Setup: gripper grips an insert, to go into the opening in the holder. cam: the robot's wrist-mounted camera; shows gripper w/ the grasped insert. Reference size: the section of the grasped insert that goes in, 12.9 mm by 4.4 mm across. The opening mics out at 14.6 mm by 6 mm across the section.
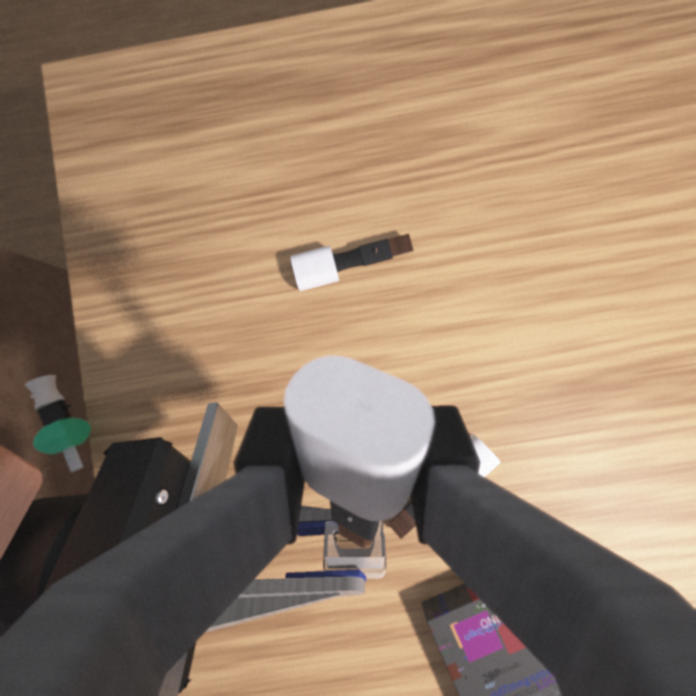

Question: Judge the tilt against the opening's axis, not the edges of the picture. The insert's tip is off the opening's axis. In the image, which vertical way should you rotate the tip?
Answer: Down

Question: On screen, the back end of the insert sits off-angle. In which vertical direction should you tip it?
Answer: Up

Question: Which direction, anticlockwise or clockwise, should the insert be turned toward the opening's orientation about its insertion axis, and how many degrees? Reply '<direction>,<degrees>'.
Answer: anticlockwise,28

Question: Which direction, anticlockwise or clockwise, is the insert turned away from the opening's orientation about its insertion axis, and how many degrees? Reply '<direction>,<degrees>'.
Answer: clockwise,28

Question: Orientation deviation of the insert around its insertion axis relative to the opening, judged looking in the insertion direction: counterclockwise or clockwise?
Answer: clockwise
